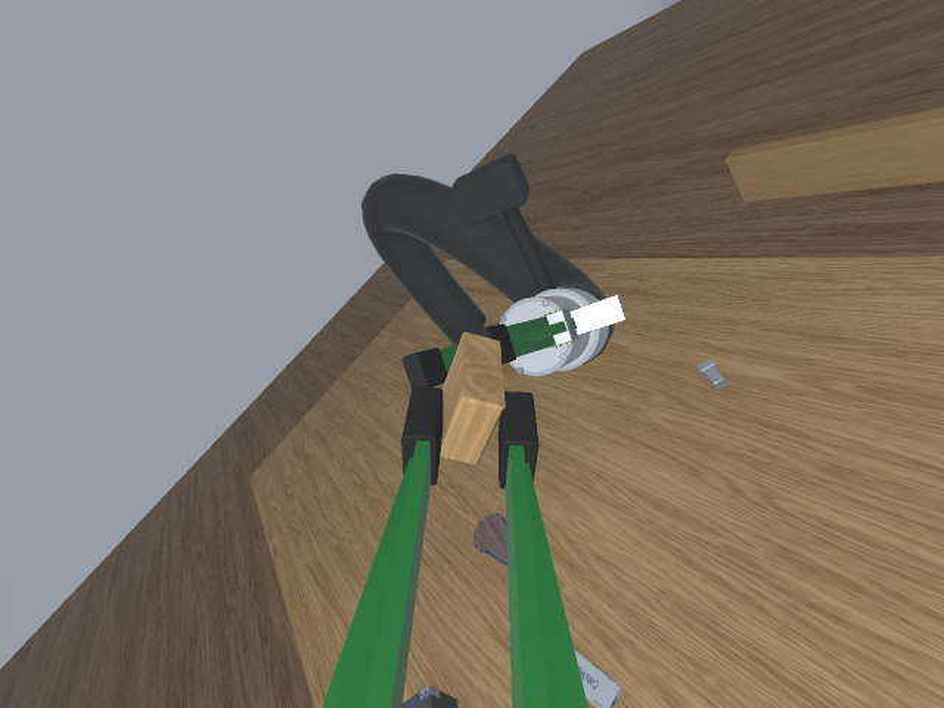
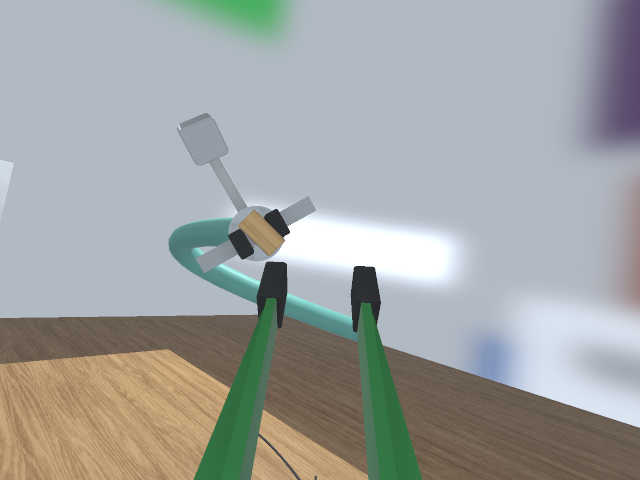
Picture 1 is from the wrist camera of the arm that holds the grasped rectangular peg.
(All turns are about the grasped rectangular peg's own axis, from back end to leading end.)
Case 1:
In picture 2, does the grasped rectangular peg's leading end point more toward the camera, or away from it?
Toward

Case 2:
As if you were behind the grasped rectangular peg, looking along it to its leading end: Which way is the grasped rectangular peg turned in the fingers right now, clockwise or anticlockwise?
Clockwise

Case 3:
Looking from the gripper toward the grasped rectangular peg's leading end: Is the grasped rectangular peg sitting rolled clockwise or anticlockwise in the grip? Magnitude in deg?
16° clockwise

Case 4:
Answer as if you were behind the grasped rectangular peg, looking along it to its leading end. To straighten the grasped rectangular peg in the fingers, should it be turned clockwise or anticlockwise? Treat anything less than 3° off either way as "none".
Anticlockwise
